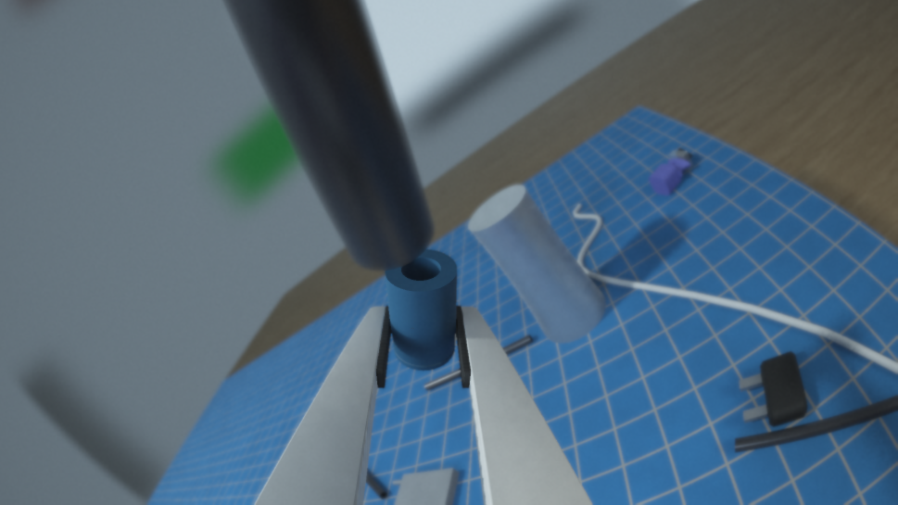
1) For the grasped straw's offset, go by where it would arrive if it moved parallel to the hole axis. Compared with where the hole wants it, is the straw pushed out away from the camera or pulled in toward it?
Pulled in
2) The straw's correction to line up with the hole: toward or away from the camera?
Away
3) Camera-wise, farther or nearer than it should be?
Nearer
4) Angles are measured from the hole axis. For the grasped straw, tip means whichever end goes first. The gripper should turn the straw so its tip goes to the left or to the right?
So the tip goes to the left.
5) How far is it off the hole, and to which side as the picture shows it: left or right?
4.2 mm to the left
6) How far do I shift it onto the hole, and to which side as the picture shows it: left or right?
4.2 mm to the right
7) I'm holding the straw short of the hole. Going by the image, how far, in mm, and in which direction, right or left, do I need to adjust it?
4.2 mm, right
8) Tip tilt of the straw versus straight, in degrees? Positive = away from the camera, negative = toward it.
+14°
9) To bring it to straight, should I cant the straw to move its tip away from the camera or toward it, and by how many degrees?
Tip toward the camera, 14°
